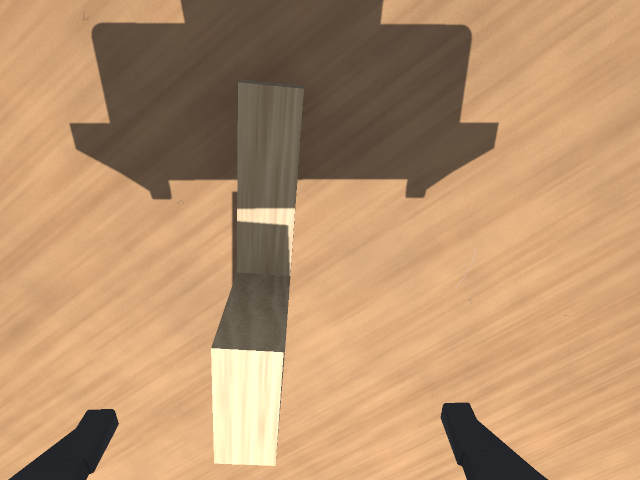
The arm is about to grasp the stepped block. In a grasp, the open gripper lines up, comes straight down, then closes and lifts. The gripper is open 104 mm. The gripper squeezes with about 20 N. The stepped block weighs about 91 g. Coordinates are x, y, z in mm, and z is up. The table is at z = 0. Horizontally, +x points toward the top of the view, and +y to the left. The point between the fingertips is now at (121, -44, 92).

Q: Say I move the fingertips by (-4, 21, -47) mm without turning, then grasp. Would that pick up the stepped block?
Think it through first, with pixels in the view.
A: Open fingertips: (119, 333) and (359, 330)
Their height above the table: 44 mm
Way in: clear.
The fingers overlap it by 27 mm from their tips.
Width at the pads: 28 mm
Once gripped, the pads press on it head-on.
Weight: about 91 g
Center of mass: (259, 310), 1 mm horizontally from the middle of where it's gripped
The pads can hold that.
Answer: Yes.

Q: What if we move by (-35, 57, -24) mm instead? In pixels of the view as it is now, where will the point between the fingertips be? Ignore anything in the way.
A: (148, 430)

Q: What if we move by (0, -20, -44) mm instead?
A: (334, 328)

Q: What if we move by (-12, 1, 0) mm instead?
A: (279, 440)

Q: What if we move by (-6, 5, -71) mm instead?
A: (281, 305)
